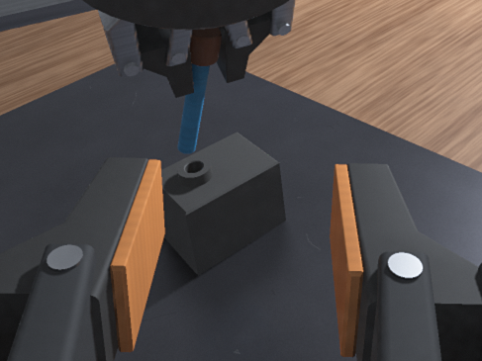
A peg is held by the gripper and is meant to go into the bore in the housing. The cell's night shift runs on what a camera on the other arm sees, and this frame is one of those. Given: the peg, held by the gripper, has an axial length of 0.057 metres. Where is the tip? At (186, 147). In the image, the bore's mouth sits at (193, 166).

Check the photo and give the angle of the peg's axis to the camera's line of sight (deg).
45
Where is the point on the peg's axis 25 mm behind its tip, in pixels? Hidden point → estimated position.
(194, 99)
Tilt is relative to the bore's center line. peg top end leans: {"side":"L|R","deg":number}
{"side":"R","deg":14}
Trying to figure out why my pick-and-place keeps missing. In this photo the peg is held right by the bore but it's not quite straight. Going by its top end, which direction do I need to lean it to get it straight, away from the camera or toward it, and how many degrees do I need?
Away from the camera, 13°
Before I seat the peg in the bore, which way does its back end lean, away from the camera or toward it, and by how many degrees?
Toward the camera, by 13 degrees.
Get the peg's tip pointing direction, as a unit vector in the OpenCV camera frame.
[-0.20, 0.81, 0.55]
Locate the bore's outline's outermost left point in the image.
(184, 168)
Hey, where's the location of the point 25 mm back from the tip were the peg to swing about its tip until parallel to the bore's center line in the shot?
(175, 92)
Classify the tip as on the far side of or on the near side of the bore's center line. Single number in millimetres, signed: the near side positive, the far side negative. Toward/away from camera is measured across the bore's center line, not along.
1
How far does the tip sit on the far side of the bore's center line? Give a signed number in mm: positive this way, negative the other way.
-1
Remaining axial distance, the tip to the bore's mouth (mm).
10 mm
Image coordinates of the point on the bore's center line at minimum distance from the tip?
(189, 145)
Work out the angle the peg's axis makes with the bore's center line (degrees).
19
